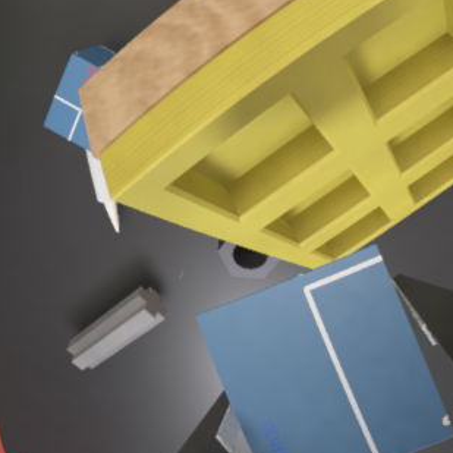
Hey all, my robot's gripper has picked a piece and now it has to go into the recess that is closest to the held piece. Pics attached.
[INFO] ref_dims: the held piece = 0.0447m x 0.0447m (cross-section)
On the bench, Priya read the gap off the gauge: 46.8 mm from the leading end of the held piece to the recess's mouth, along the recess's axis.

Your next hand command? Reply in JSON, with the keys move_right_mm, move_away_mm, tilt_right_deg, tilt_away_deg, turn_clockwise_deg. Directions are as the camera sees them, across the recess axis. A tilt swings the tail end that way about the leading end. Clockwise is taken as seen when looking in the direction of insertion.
{"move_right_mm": 6.0, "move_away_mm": 17.6, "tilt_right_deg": 8, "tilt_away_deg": -11, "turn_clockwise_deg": -6}

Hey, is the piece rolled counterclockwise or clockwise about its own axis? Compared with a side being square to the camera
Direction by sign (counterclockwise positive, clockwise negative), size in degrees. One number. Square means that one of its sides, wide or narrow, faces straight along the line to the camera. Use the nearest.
11
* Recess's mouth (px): (261, 168)
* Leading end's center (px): (301, 280)
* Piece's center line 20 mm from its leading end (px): (328, 348)
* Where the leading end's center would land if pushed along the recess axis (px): (232, 152)
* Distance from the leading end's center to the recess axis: 18.5 mm
